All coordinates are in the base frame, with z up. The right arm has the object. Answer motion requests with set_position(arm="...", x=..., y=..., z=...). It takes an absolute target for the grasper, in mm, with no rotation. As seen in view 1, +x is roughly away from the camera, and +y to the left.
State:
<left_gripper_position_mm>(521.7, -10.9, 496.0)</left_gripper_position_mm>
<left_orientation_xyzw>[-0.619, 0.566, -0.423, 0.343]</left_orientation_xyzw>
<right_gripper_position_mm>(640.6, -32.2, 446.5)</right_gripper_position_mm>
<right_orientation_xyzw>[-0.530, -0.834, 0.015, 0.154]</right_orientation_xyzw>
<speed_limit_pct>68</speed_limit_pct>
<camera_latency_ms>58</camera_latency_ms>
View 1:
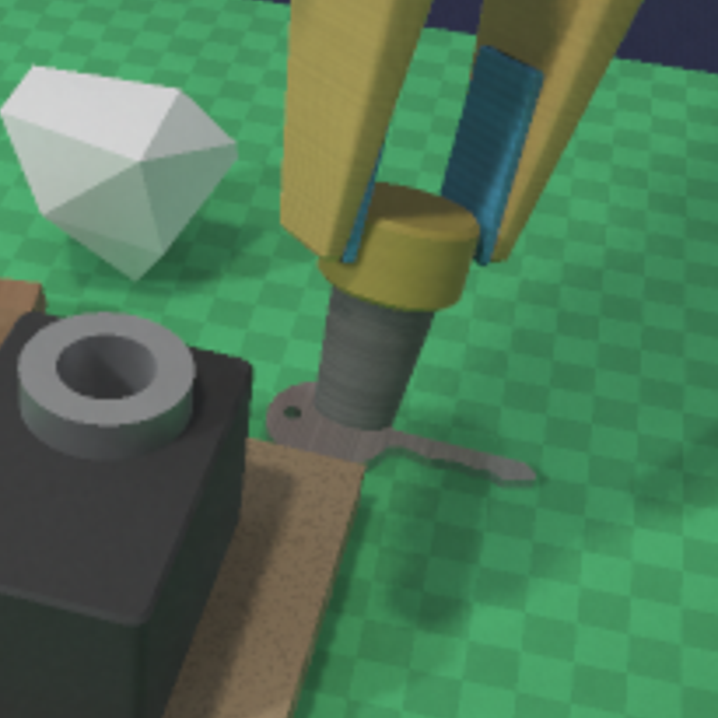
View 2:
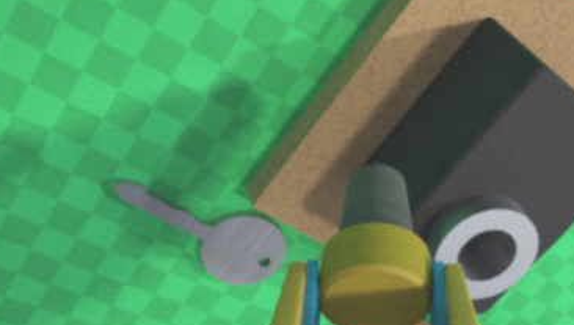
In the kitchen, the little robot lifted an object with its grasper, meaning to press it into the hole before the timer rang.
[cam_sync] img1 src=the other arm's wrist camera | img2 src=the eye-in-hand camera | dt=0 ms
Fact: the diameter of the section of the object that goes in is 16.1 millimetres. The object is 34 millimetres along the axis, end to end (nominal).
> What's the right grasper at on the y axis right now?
-32.2 mm
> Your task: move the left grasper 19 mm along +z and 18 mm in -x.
set_position(arm="left", x=503.7, y=-10.9, z=515.0)
